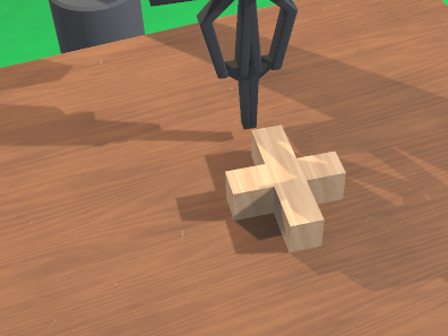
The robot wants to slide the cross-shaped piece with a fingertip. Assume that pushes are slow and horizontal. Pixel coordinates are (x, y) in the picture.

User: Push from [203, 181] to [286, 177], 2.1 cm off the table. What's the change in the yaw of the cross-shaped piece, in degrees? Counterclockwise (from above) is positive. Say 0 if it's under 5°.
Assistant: 0
